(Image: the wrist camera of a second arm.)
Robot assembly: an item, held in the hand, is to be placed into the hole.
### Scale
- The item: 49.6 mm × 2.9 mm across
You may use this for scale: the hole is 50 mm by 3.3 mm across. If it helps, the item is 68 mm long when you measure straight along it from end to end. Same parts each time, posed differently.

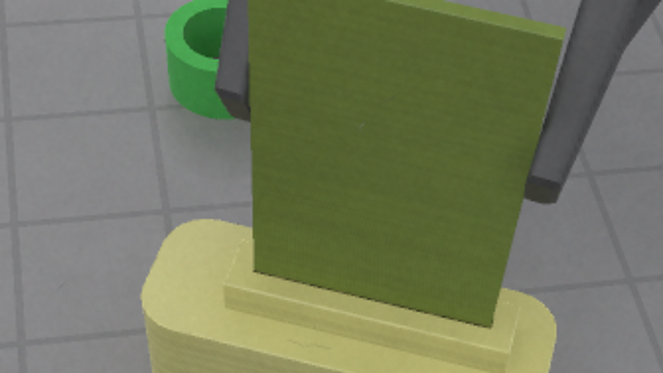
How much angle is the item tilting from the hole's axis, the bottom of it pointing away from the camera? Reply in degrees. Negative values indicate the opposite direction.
0.0
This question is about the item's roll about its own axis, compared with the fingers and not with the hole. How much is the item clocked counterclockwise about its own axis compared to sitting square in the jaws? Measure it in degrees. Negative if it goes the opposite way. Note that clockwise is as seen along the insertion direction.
3.6
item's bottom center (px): (373, 293)

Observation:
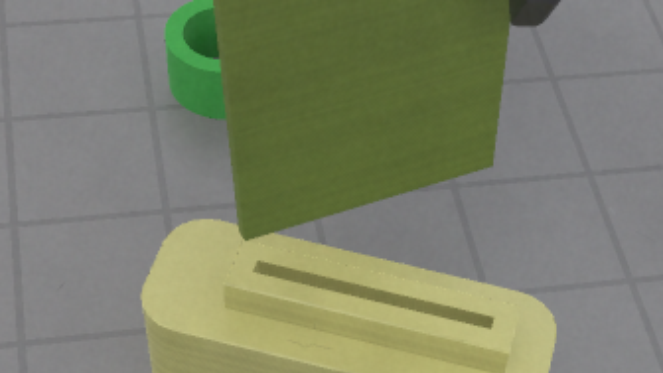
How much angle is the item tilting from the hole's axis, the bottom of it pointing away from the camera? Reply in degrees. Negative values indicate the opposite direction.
-3.6
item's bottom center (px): (368, 198)

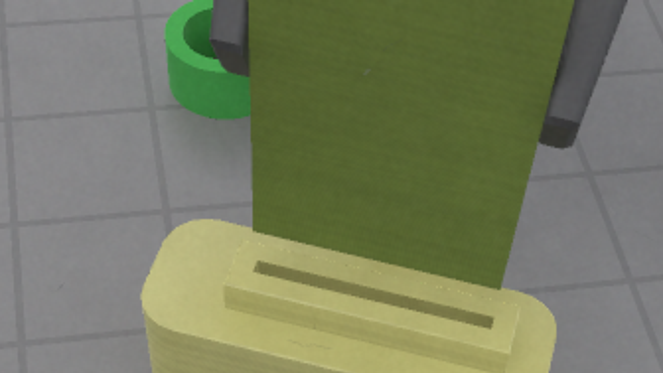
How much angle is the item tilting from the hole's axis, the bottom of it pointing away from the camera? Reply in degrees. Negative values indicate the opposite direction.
0.0
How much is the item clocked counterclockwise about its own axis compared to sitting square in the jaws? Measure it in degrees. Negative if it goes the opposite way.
0.0
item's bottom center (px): (377, 256)

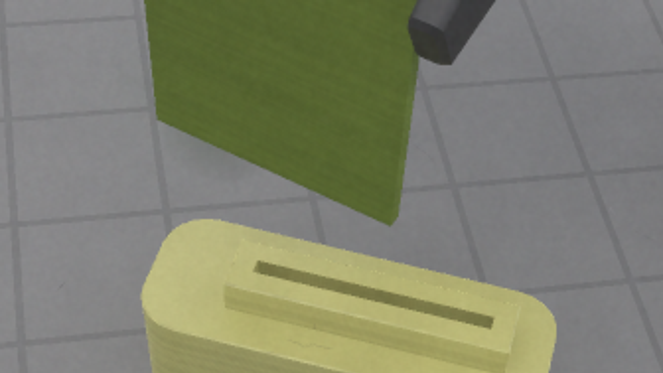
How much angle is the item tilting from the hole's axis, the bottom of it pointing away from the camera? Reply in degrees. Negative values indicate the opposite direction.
-0.1
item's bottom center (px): (275, 168)

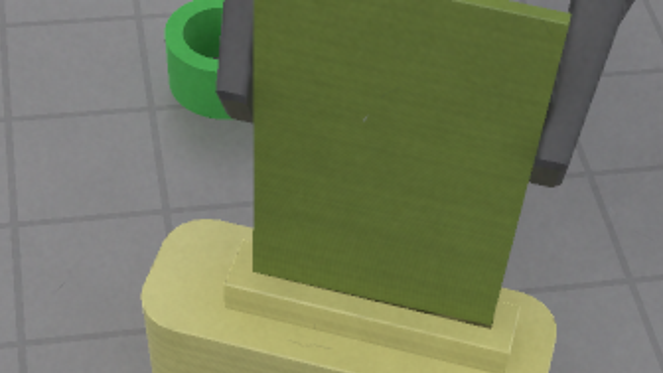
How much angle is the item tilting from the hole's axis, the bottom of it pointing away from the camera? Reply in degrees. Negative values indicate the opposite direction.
-2.8
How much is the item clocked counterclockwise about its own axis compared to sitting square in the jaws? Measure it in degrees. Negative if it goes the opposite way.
0.0
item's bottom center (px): (373, 294)

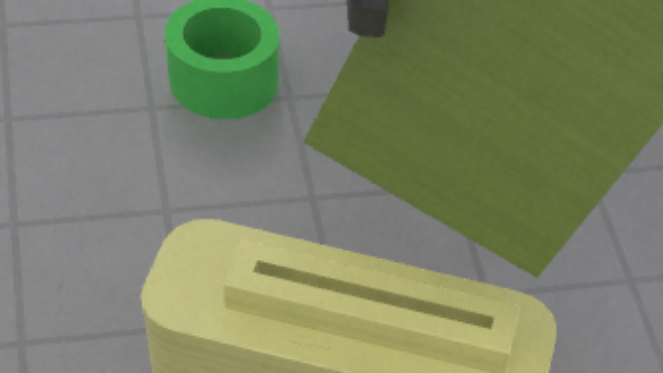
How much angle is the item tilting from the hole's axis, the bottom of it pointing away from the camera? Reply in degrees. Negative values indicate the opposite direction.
-8.7
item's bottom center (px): (423, 208)

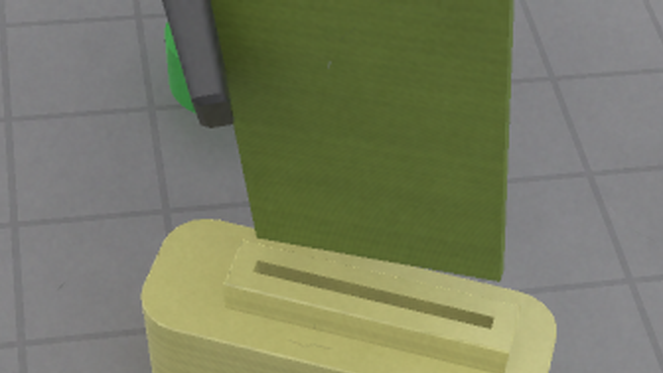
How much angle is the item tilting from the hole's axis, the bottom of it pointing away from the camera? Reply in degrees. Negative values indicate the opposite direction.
-2.0
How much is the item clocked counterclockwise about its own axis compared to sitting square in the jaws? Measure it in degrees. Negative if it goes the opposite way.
-26.3
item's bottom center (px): (377, 254)

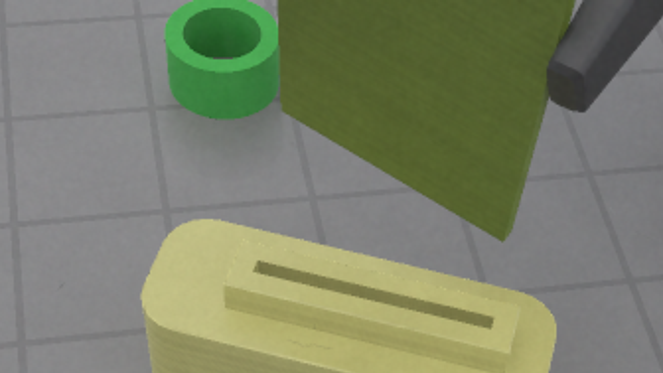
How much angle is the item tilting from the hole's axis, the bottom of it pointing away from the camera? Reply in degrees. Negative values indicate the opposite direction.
9.1
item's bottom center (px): (394, 170)
